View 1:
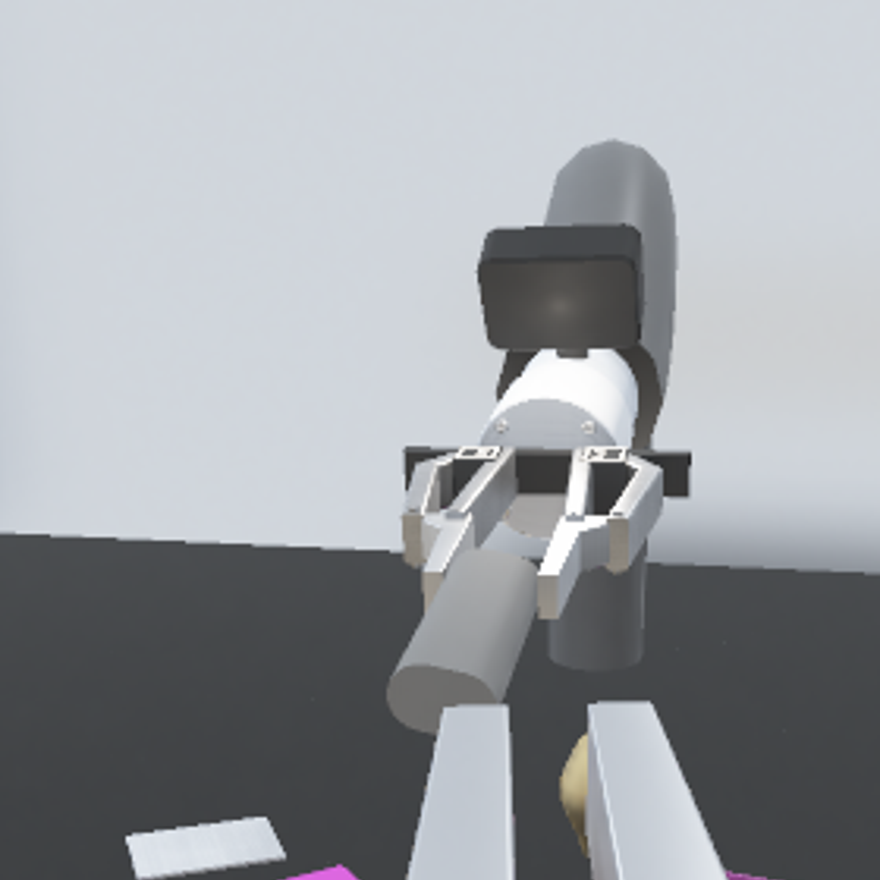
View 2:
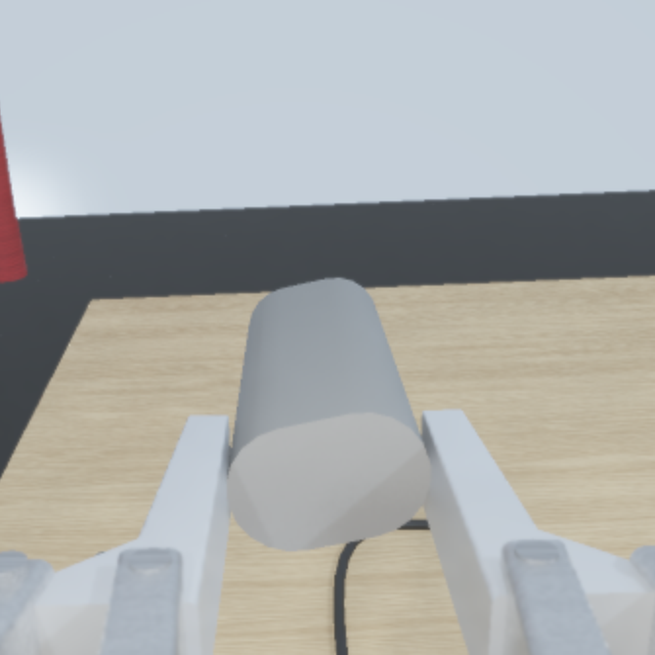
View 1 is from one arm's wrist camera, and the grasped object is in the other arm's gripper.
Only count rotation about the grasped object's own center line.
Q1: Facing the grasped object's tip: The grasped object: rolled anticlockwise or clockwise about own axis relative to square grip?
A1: Clockwise
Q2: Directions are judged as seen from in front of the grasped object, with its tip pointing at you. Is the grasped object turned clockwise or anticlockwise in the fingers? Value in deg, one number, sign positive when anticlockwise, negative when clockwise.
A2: -11
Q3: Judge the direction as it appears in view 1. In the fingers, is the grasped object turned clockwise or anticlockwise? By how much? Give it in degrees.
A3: Clockwise, 11 degrees
